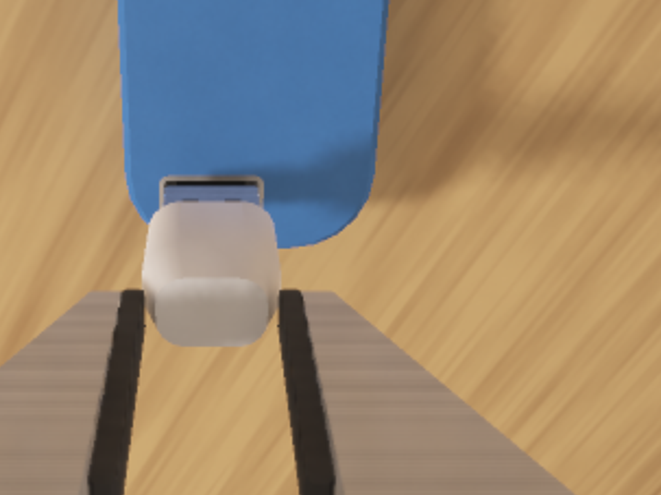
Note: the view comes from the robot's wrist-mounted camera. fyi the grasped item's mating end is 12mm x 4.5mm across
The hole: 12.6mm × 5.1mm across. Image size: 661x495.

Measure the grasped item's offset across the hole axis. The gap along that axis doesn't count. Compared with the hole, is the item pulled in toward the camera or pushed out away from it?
Pulled in

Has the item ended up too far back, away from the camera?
No

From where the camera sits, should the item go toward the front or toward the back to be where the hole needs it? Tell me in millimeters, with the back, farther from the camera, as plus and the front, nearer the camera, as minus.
+1 mm
